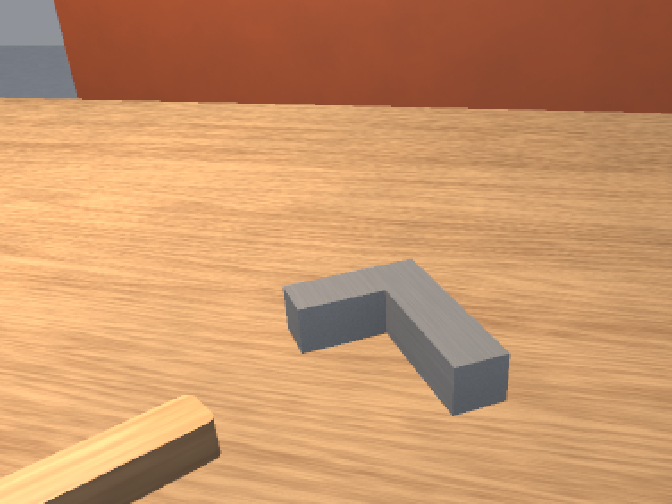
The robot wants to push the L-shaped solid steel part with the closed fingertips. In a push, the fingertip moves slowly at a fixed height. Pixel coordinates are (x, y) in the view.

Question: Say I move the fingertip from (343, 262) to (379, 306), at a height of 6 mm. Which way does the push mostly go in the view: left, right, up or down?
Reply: down

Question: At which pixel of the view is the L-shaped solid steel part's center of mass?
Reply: (399, 322)

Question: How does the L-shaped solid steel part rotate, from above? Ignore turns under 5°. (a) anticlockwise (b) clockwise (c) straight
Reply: c
